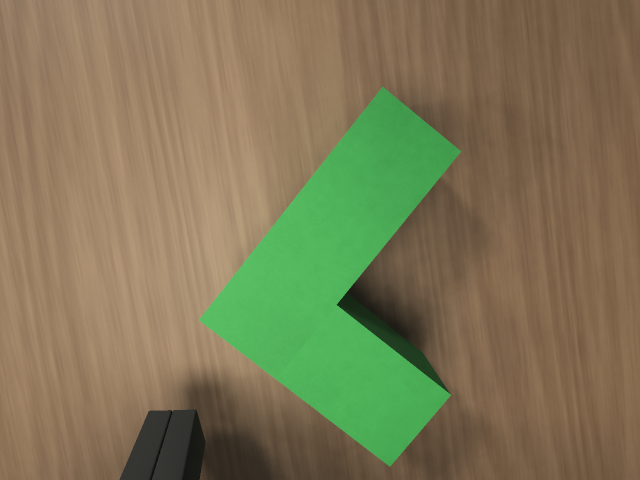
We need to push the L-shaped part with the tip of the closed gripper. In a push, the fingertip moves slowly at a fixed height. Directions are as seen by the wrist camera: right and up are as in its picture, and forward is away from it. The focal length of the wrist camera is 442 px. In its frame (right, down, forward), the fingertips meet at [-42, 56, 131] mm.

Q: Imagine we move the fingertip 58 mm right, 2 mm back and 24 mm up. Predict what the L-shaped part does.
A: It slides, and turns counterclockwise by about 30° (seen from above).
